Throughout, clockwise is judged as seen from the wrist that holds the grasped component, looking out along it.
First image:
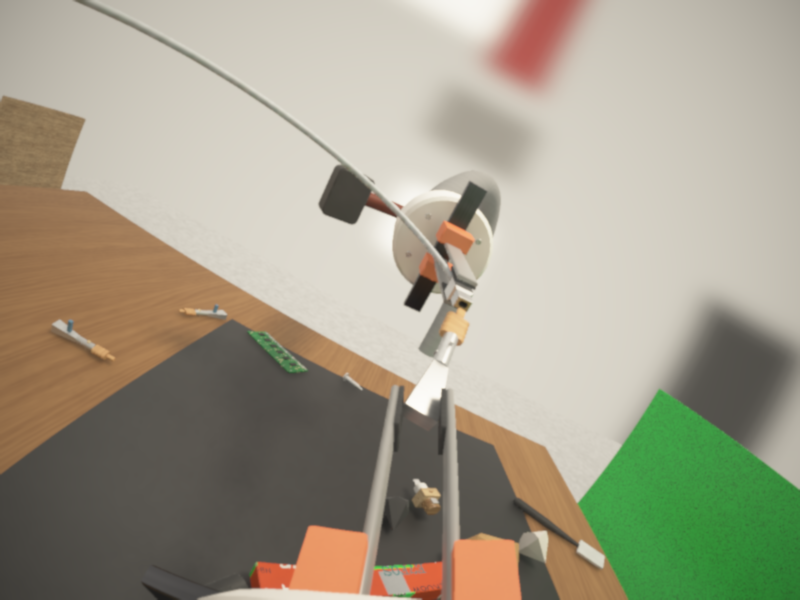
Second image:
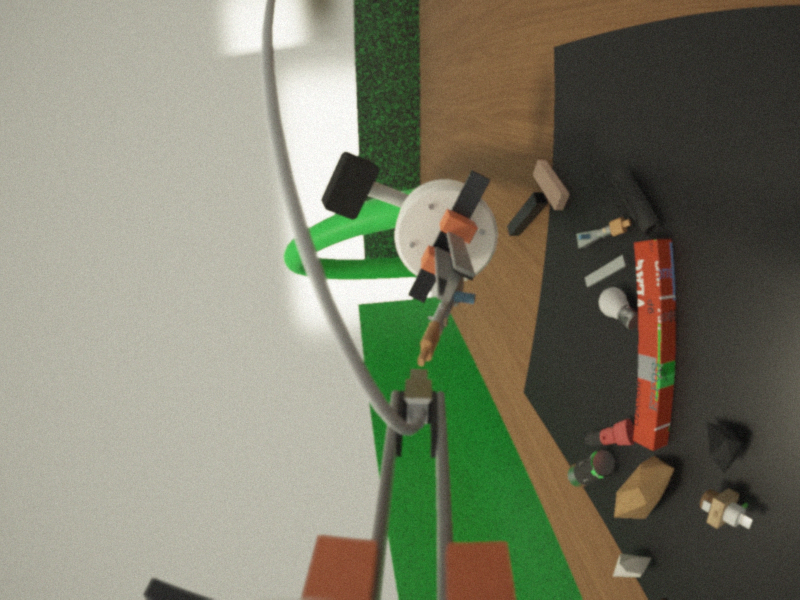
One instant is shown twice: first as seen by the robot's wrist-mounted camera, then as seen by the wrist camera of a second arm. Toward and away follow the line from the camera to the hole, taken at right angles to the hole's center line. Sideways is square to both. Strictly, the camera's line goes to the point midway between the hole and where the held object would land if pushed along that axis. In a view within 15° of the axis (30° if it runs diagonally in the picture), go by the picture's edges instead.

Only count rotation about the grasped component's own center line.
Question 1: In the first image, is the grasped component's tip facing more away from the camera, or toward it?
away
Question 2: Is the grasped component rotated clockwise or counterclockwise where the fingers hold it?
clockwise
